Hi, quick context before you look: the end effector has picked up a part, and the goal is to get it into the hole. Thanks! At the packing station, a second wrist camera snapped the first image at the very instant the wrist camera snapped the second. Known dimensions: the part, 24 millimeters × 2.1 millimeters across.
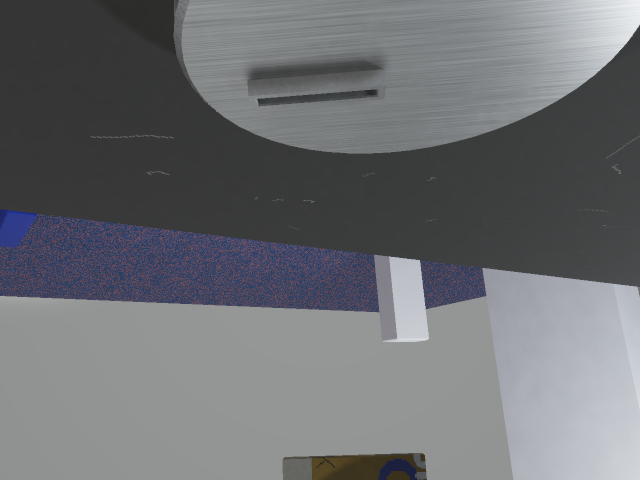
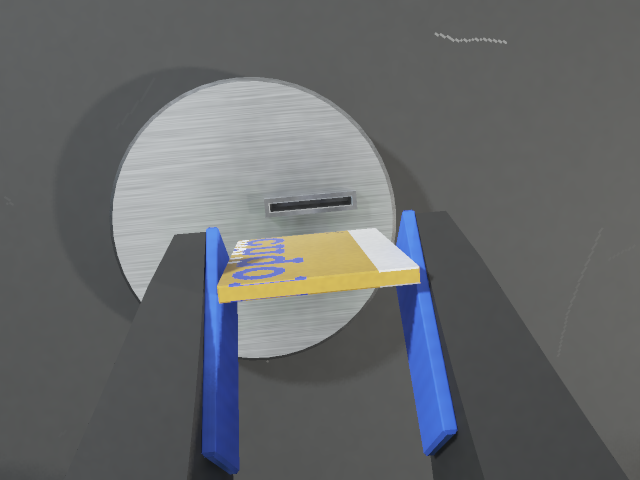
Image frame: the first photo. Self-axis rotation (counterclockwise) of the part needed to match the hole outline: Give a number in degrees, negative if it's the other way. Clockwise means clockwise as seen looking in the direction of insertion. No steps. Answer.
+0.2
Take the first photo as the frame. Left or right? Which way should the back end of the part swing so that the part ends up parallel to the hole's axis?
right
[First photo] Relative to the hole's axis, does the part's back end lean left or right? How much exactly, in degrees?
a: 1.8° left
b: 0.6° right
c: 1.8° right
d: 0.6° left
a
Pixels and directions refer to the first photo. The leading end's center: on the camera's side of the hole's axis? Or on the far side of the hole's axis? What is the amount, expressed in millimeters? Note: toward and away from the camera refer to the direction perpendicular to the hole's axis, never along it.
1 mm to the far side
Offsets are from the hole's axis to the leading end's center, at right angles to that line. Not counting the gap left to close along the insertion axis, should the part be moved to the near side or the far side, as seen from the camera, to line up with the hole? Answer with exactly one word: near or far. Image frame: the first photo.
near
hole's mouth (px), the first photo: (317, 97)
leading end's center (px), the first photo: (353, 455)
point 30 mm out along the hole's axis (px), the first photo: (327, 240)
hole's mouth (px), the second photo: (310, 204)
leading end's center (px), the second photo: (307, 240)
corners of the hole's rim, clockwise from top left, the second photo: (269, 204), (351, 196), (351, 204), (270, 212)
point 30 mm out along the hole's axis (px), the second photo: (313, 216)
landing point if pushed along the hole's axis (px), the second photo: (304, 202)
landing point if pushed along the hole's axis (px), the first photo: (326, 99)
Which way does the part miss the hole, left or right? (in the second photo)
left
